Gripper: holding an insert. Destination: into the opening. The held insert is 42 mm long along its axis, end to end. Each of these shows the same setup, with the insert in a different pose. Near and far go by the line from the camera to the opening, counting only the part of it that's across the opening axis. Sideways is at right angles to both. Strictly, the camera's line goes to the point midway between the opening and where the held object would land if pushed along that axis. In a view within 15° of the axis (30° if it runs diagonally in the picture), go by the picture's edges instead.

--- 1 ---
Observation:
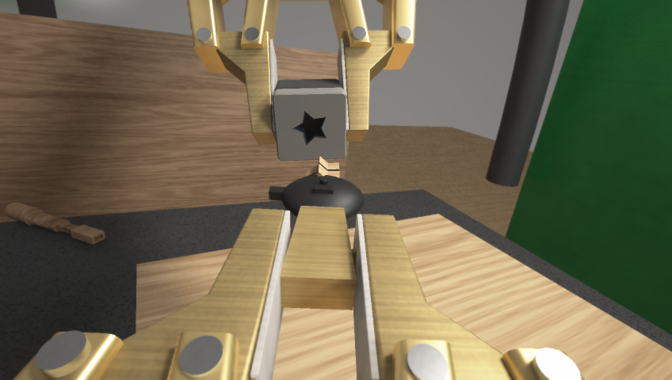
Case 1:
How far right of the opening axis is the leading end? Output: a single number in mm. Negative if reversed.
2
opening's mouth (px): [311, 128]
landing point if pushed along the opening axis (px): [321, 146]
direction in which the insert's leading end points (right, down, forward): [0.00, -0.55, 0.84]

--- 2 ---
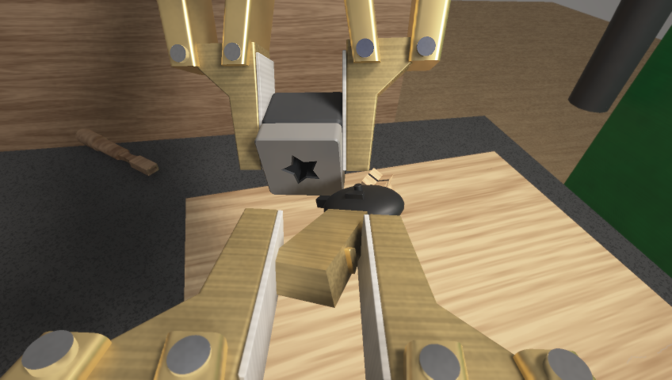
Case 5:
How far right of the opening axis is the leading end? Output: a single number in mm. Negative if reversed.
22
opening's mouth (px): [301, 170]
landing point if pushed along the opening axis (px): [381, 177]
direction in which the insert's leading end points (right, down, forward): [0.45, -0.43, 0.79]

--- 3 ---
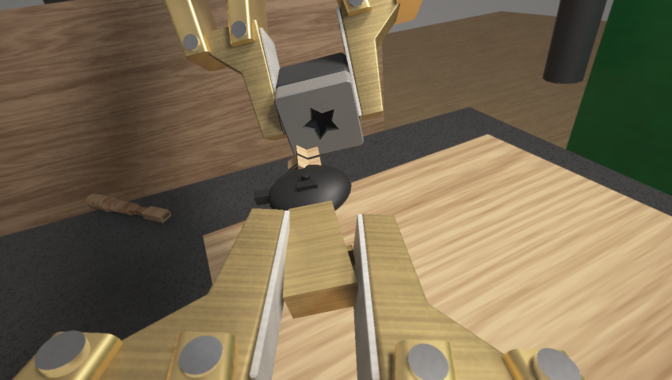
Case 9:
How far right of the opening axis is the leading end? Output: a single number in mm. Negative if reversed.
-5
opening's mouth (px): [321, 123]
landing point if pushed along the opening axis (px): [305, 129]
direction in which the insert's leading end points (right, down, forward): [-0.14, -0.67, 0.73]

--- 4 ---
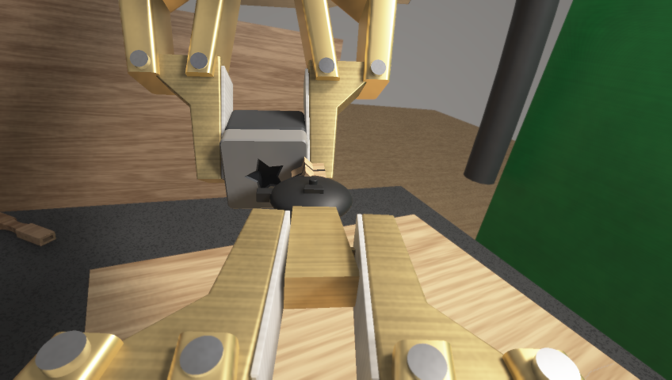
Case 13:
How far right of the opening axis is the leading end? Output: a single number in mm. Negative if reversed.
12
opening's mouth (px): [266, 176]
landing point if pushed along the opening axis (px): [308, 170]
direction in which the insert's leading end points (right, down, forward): [-0.12, -0.54, 0.83]

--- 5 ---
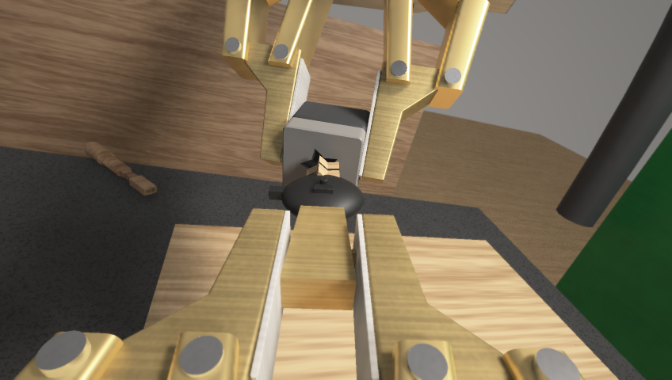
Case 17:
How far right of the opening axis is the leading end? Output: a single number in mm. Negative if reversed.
1
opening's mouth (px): [319, 166]
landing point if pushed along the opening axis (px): [326, 164]
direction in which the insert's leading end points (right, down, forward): [0.00, -0.56, 0.83]

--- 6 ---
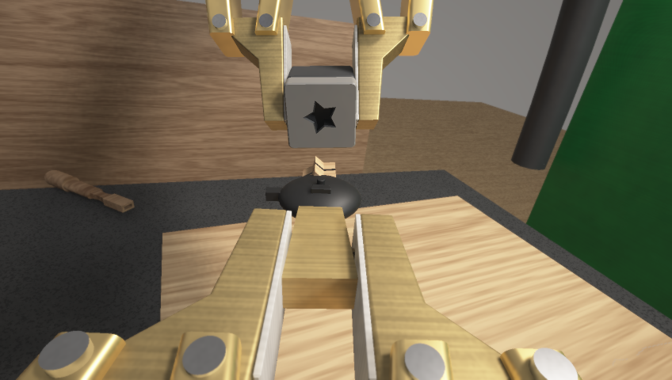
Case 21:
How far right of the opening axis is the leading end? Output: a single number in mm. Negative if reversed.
1
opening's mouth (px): [321, 117]
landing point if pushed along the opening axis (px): [321, 137]
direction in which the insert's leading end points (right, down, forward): [-0.04, -0.55, 0.83]

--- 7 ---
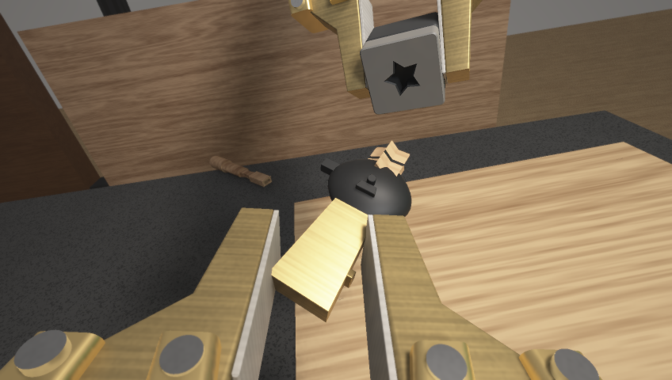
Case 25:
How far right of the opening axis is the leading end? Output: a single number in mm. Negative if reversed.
2
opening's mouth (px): [402, 77]
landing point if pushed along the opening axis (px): [405, 101]
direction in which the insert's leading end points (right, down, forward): [0.51, -0.68, 0.53]

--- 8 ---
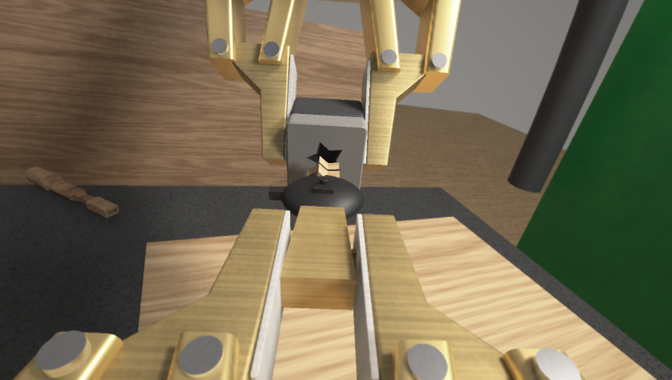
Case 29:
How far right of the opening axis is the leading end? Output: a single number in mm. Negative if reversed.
0
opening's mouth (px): [325, 159]
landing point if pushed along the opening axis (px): [325, 159]
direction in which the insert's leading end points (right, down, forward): [0.00, -0.55, 0.84]
